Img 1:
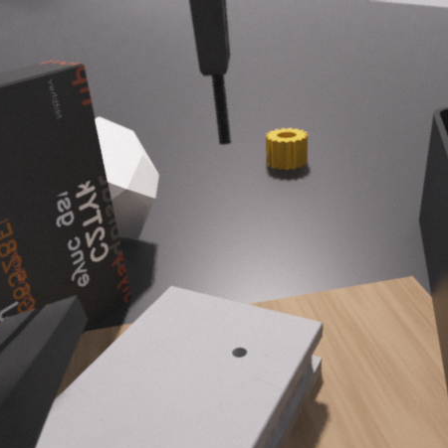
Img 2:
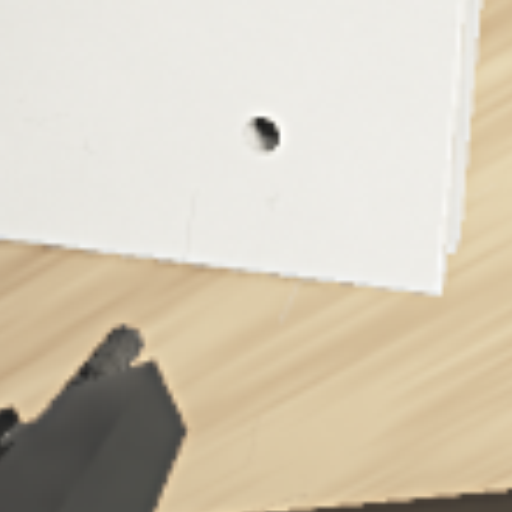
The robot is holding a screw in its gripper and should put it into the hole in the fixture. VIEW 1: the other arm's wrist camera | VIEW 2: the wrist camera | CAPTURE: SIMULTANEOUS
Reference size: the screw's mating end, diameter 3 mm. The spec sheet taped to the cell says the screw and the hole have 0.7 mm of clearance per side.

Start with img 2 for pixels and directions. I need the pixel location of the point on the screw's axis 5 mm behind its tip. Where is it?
(107, 365)

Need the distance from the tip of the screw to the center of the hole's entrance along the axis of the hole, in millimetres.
59.9

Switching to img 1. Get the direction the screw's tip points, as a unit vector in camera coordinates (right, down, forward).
[0.09, 0.87, 0.49]

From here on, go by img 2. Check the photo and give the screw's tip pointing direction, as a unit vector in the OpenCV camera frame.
[0.00, -0.33, 0.94]

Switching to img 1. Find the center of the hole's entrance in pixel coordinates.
(239, 352)

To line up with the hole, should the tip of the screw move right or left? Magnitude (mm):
0.3 mm left

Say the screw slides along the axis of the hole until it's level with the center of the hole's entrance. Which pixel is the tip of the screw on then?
(239, 342)

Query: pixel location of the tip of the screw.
(225, 143)

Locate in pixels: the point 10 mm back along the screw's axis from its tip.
(220, 98)

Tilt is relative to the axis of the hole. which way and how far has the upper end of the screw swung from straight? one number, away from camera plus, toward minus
+3.0°

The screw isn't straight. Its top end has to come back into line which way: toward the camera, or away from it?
toward

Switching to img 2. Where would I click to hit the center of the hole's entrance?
(261, 135)

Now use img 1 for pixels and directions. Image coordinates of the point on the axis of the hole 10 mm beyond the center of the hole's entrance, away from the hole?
(237, 324)

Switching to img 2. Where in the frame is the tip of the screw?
(126, 341)

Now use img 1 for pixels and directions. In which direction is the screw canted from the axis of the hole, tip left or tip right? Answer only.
right

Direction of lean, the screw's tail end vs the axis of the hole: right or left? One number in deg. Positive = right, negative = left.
-2.0

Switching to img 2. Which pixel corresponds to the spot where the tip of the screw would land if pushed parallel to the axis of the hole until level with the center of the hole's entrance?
(296, 124)

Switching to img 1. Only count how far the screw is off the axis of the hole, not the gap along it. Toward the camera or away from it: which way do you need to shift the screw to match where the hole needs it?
Toward

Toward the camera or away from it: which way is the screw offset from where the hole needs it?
Away

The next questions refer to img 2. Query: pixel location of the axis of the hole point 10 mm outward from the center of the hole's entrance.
(238, 162)
